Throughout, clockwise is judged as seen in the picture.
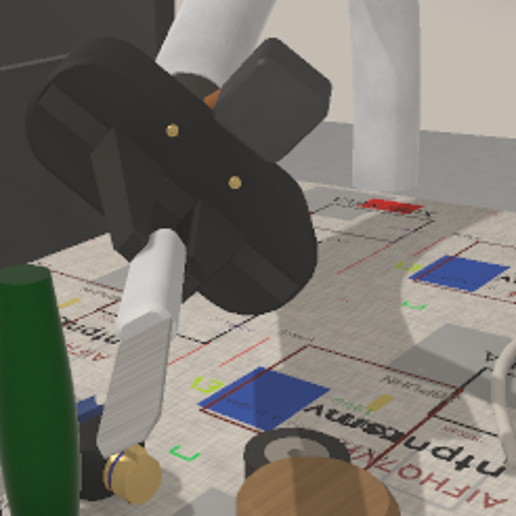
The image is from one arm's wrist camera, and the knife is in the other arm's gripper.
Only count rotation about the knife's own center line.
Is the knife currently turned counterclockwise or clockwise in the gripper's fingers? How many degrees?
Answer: clockwise, 17.6°
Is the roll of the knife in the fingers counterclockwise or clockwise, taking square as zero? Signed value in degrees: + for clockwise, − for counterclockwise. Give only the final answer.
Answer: 17.6
